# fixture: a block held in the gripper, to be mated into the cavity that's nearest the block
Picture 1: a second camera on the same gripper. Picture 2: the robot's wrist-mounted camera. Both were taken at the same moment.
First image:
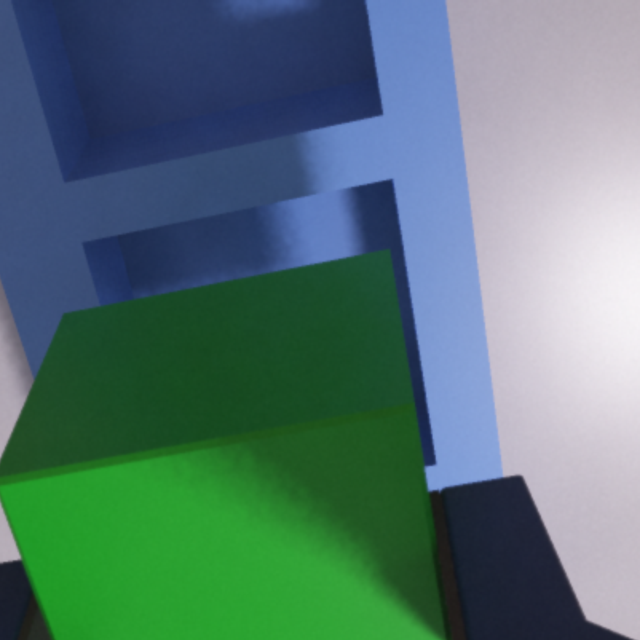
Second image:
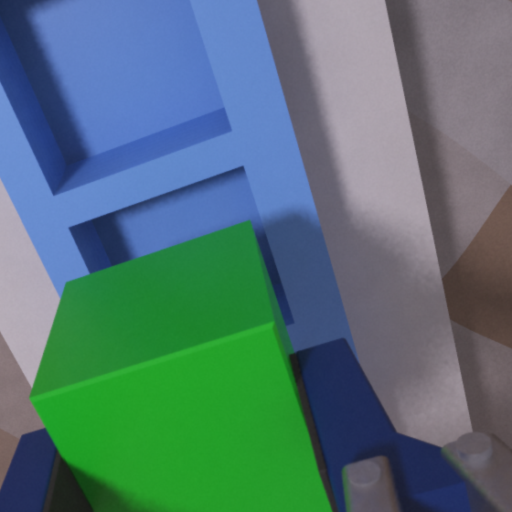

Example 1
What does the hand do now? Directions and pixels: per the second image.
It's lined up and straight, so push it straight in.
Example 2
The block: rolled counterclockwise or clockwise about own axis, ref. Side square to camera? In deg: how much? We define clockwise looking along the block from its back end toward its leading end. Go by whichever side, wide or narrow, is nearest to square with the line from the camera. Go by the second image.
Counterclockwise, 18°
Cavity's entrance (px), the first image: (267, 358)
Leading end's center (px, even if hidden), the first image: (259, 428)
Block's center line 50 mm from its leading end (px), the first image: (244, 620)
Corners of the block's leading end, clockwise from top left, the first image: (70, 315), (385, 253), (430, 532), (151, 578)
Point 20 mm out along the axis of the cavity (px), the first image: (263, 409)
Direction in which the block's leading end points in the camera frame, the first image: [0.03, -0.56, 0.83]
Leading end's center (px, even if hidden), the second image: (188, 331)
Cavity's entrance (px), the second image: (185, 277)
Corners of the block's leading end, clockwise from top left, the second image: (70, 282), (247, 222), (299, 376), (138, 424)
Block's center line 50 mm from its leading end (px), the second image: (191, 460)
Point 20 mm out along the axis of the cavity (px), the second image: (186, 310)
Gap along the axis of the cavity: 29.2 mm
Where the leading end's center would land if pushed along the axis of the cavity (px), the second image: (187, 280)
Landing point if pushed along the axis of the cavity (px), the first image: (265, 352)
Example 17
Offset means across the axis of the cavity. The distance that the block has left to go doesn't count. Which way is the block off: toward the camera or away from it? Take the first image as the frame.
Toward the camera, 1.1 mm.
